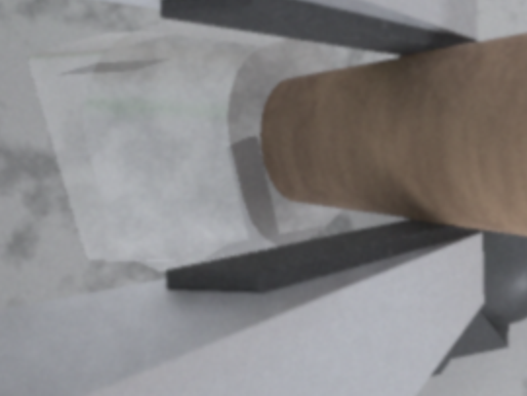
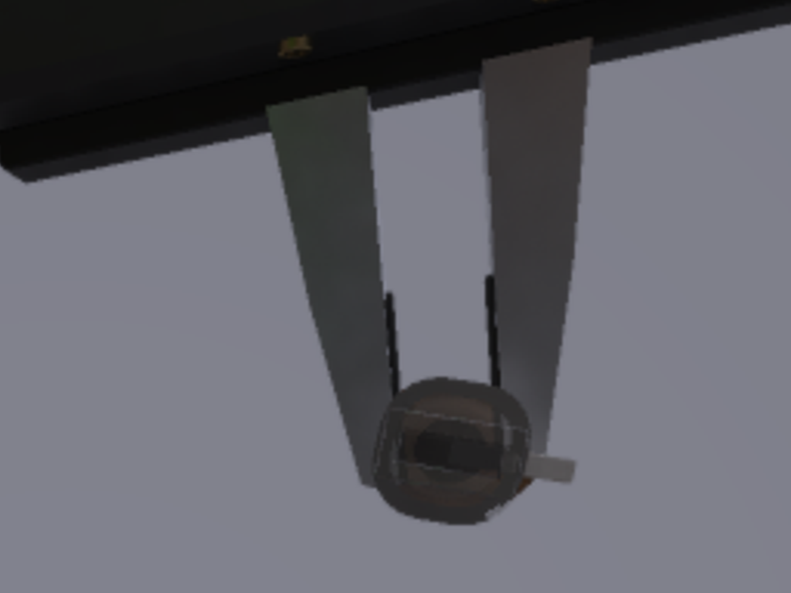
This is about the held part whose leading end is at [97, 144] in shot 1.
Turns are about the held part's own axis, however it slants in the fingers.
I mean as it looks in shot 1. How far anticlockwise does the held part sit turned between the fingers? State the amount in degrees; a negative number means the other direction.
17

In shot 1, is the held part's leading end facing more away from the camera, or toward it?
away
